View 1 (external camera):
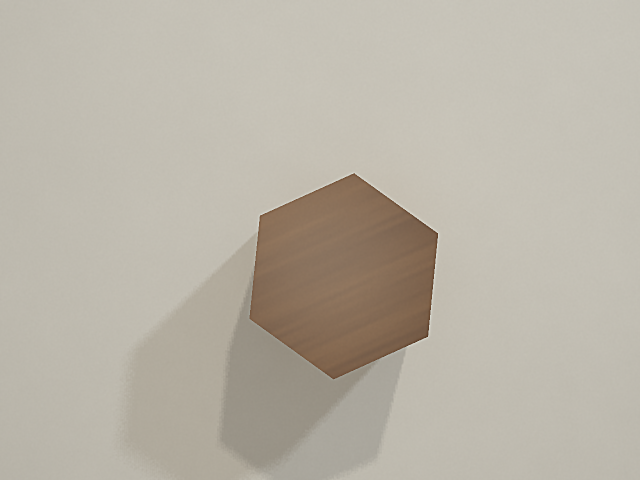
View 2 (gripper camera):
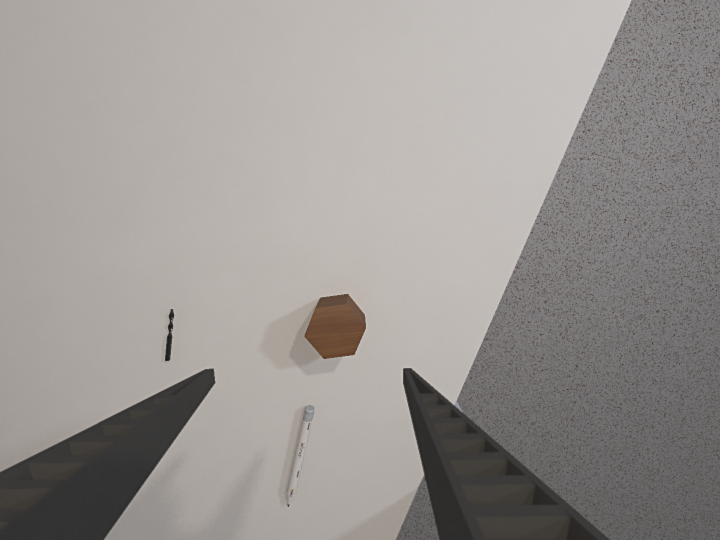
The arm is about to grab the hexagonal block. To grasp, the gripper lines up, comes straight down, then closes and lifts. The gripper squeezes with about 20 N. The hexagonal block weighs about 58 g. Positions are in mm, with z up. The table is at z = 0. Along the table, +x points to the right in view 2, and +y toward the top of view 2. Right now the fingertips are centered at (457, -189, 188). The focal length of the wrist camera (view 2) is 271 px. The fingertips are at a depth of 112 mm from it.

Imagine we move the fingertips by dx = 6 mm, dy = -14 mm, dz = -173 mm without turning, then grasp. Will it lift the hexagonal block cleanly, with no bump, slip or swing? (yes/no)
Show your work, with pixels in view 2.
Open fingertips: (306, 295) and (380, 295)
Their height above the table: 15 mm
Way in: clear.
The fingers overlap it by 23 mm from their tips.
They only catch its edge, so the first finger pushes it aside.
Answer: no

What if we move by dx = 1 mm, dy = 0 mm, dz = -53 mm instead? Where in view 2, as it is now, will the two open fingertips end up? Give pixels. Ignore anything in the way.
(260, 326) and (389, 326)

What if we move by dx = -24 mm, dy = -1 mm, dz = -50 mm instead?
(218, 329) and (349, 329)

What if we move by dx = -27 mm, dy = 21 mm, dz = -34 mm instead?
(192, 302) and (342, 302)

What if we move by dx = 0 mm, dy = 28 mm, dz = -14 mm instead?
(224, 301) and (399, 301)
